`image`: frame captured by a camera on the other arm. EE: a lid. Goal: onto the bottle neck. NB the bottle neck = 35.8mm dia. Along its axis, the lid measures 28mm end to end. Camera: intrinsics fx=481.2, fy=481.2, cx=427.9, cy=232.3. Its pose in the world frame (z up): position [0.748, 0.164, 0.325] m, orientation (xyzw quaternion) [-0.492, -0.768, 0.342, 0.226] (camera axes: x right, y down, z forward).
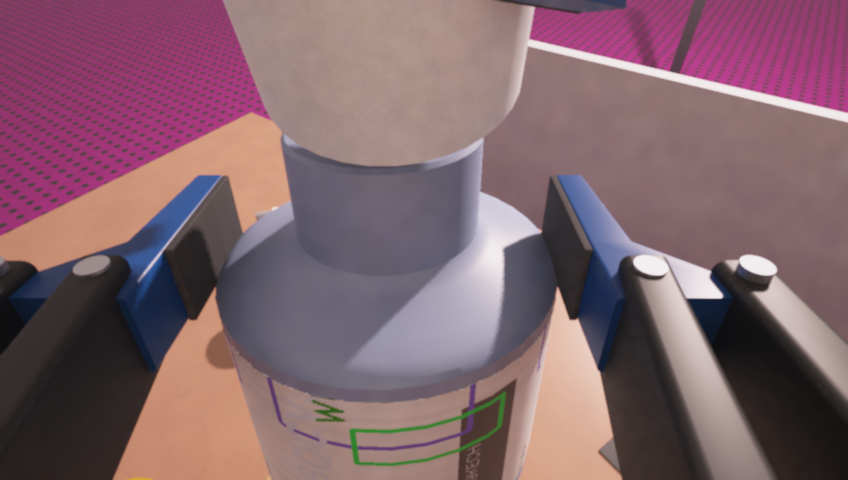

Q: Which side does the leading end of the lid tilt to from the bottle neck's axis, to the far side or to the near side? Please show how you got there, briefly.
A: If it were straight, the lid would be seen about 76° from end-on
It's seen about 52° from end-on
Its tail end leans 76 - 52 = 24° to the near side, so its leading end points to the far side
So: Far side
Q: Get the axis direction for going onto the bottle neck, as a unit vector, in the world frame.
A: [0.13, 0.07, -0.99]
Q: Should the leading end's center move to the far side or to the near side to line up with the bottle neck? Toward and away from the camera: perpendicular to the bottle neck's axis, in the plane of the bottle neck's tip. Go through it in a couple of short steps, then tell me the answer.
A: Leading end at [391, 70], bottle neck at [383, 127]
Gap along the axis ≈ 10.6 mm
Pushed straight on, it lands at [394, 132]
Its miss has a component of 6.1 px to the near side
Scale that way ≈ 2.07 px/mm
Offset = 6.1 / 2.07 = 2.9 mm
So: Far side
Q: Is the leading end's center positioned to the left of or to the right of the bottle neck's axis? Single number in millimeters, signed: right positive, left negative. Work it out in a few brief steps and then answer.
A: Leading end at [391, 70], bottle neck at [383, 127]
Gap along the axis ≈ 10.6 mm
Pushed straight on, it lands at [394, 132]
Its miss has a component of 11.0 px right
Scale that way ≈ 5.71 px/mm
Offset = 11.0 / 5.71 = 1.9 mm
So: 1.9
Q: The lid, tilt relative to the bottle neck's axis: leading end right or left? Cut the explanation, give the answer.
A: Right
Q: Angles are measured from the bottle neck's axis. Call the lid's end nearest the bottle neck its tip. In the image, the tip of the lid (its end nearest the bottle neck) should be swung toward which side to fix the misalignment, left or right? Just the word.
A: left
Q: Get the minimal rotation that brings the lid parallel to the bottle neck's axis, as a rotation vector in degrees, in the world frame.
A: [9, -22, 0]
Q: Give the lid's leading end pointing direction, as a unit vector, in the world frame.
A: [-0.24, -0.08, -0.97]
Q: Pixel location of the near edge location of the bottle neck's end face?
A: [383, 168]
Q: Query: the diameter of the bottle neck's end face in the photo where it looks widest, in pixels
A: 196
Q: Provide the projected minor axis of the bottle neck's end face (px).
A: 70
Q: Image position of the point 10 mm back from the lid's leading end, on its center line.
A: [386, 12]
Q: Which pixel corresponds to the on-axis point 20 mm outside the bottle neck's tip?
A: [376, 3]
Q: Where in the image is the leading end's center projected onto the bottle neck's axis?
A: [379, 65]
